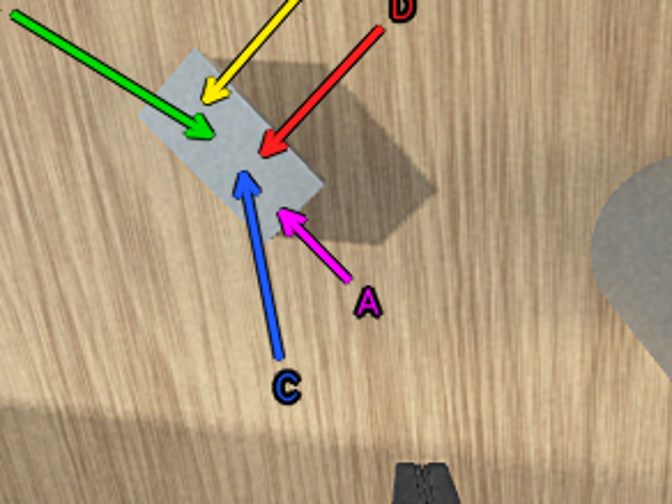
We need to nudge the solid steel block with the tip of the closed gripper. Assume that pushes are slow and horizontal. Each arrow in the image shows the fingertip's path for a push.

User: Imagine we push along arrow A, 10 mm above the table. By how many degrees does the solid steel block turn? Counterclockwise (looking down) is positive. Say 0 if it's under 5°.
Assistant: 0
